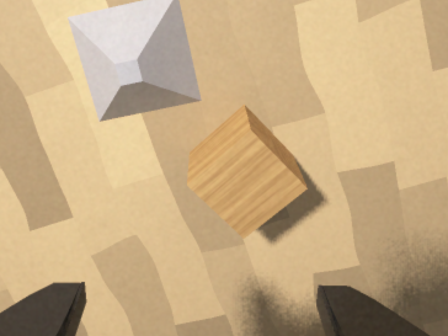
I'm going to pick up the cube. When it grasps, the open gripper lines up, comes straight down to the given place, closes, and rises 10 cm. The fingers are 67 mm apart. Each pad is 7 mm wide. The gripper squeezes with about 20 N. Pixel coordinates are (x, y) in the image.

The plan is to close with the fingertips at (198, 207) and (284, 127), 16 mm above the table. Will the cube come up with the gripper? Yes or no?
Yes
